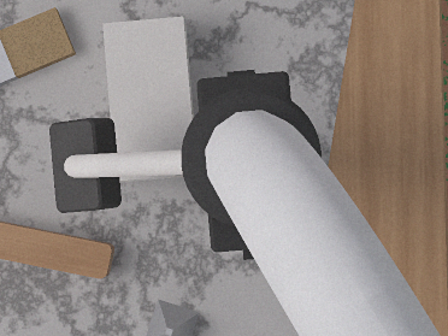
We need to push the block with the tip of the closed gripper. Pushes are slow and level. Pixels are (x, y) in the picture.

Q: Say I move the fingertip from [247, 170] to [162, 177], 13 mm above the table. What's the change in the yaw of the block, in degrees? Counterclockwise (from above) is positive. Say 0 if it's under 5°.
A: -23
